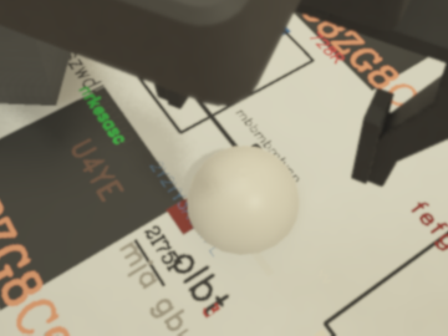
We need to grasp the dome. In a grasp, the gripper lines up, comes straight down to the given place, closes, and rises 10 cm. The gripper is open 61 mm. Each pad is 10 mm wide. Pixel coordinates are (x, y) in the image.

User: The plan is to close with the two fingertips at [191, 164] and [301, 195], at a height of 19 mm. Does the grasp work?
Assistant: No
